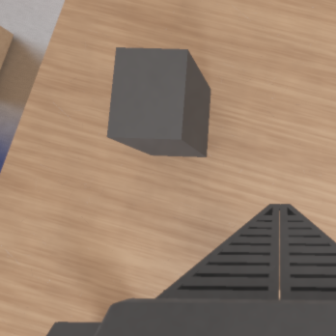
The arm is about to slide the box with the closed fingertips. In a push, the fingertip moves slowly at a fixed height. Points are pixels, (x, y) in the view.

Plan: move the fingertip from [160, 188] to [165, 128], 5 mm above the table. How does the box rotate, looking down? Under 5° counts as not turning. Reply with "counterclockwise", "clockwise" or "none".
clockwise
